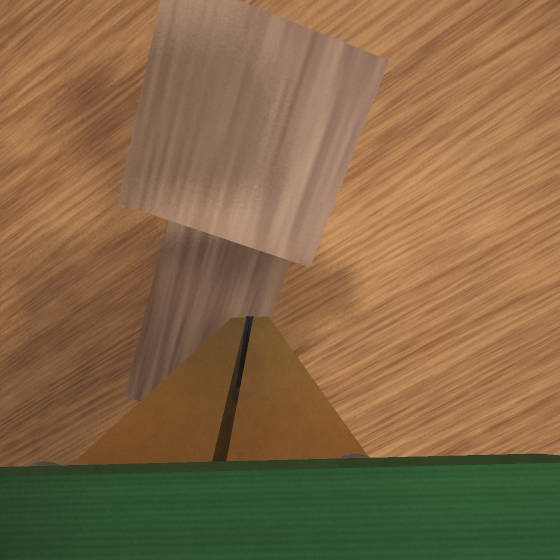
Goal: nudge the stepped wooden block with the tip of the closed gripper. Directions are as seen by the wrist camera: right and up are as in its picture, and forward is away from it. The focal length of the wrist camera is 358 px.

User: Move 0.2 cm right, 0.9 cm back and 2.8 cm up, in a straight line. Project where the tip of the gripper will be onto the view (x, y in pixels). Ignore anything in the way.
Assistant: [257, 220]

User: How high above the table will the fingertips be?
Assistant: 5.2 cm

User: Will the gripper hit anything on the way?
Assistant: Yes

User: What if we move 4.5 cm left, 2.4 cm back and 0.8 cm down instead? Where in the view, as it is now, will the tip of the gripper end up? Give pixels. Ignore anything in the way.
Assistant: [37, 374]

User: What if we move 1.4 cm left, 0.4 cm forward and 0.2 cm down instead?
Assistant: [202, 331]

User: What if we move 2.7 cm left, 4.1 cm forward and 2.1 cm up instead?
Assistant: [192, 260]

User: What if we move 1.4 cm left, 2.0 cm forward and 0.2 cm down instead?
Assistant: [213, 322]
